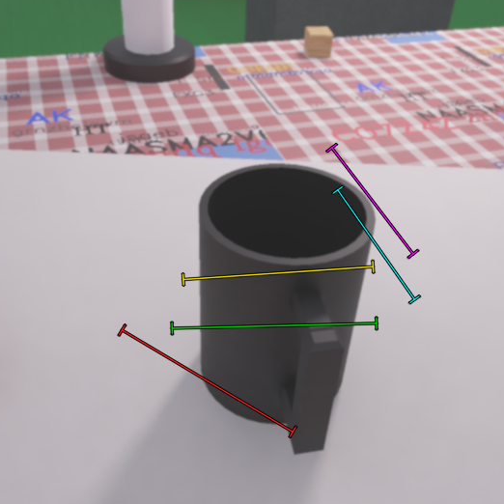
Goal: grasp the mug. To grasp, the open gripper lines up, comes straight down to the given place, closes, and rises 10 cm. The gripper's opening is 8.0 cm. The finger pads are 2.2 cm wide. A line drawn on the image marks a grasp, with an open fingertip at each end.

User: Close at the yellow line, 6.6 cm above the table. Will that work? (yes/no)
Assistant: yes
